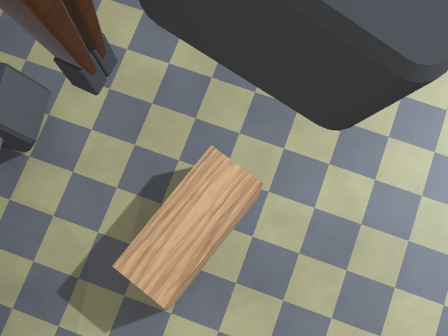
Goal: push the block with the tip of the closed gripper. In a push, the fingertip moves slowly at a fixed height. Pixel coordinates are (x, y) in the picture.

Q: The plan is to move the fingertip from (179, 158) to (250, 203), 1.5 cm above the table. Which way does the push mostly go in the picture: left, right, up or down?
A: right

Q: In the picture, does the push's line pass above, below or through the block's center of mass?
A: Above it

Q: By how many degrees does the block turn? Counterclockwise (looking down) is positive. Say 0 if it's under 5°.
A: -43
